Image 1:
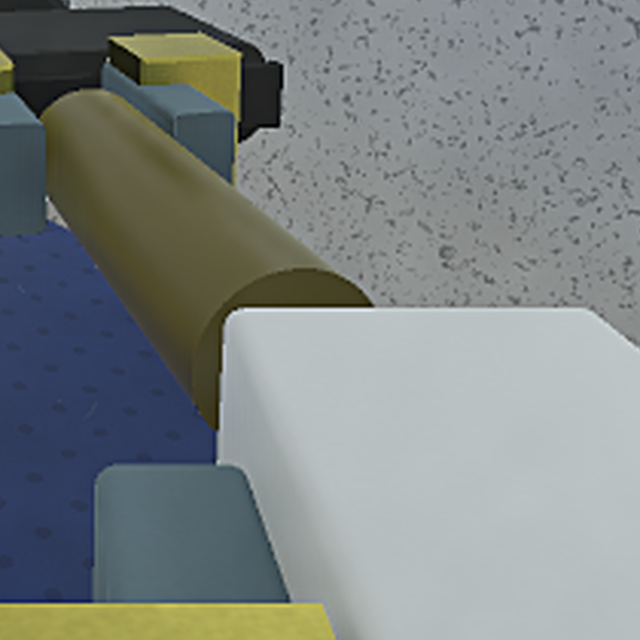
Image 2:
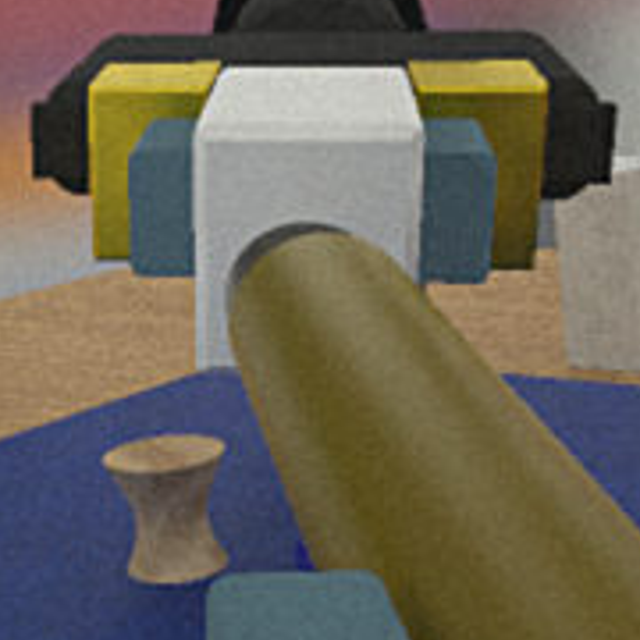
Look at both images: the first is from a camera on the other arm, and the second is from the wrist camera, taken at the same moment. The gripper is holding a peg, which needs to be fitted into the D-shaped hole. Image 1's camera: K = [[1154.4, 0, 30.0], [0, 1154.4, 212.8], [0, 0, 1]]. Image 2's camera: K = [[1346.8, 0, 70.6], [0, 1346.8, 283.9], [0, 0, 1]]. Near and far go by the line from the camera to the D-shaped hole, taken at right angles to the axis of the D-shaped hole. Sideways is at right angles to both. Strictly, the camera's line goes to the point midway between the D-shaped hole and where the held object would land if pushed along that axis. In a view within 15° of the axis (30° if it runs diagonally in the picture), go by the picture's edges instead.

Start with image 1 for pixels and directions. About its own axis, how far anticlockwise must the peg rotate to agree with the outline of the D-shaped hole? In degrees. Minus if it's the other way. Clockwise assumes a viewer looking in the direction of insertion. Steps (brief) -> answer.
Across its tip, its midline runs from (192,382) to (383,345)
Matched to the D-shaped hole, that would run from (192,372) to (383,355)
So it's rolled about 6° clockwise
Answer: 6

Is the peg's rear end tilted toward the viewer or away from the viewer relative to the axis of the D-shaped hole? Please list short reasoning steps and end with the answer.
Tip at (289,363)
50 mm back along its center line: (165,231)
If it were straight, that would be at (224,237)
The difference has a component of 33.7 px toward the viewer
At about 5.79 px/mm, that's 33.7 / 5.79 = 5.8 mm
Its rear end leans asin(5.8 / 50) = 7° that way, so its tip points away from the viewer
Answer: Toward

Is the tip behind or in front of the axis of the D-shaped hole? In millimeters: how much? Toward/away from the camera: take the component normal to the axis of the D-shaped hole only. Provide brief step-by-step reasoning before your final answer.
Image 1: tip at (289,363), D-shaped hole at (375,558)
Image 2: tip at (323,324), D-shaped hole at (306,301)
Let g be the gap along the axis, d the offset away from image 1's camera, and s the offset to the right in image 1
s ≈ 1.3 mm
In image 1 it looks 24.4 mm out along the axis: 0.6 g - 0.8 d + 0.01 s = 24.4
In image 2 it looks 3.0 mm out along the axis: 0.33 g + 0.85 d - 0.42 s = 3.0
Solving: g = 30.4 mm, d = -7.6 mm
Answer: 7.6 mm in front

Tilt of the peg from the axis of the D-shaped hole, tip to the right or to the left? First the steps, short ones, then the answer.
Tip at (289,363)
50 mm back along its center line: (165,231)
If it were straight, that would be at (224,237)
The difference has a component of 49.4 px to the left
At about 6.16 px/mm, that's 49.4 / 6.16 = 8.0 mm
Its rear end leans asin(8.0 / 50) = 9° that way, so its tip points to the right
Answer: Right
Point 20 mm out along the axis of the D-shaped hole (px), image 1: (326,459)
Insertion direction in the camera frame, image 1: [0.00, 0.29, -0.96]
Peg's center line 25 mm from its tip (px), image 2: (365,394)
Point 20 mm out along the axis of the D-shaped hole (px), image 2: (304,347)
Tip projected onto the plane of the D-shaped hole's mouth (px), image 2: (324,255)
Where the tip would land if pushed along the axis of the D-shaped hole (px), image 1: (356,492)

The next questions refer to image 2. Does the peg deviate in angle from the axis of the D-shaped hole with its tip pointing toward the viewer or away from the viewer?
Away
